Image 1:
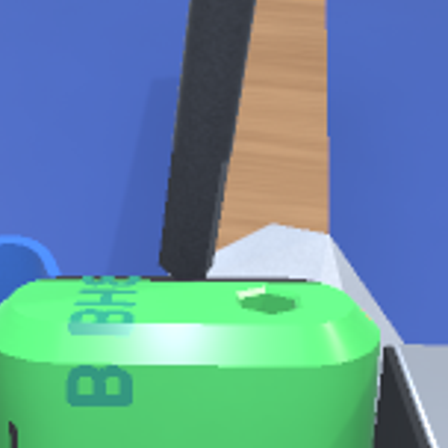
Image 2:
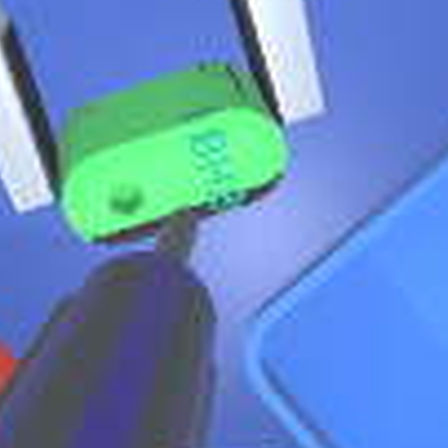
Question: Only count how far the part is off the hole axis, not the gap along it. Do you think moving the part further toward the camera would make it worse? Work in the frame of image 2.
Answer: No

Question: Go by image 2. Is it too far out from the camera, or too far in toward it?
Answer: Too far out from the camera, 4.1 mm.

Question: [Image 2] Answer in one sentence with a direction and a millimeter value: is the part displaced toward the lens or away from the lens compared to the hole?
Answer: It is displaced 4.1 mm away from the lens.

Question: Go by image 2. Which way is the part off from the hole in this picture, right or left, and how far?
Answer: Right, 6.1 mm

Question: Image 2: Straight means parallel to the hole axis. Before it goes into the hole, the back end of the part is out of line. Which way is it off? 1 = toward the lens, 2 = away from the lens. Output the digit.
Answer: 1

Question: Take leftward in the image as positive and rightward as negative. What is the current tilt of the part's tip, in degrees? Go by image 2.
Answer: -7.2°

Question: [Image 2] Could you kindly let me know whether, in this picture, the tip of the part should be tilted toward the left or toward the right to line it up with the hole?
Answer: The tip should be tilted toward the left.
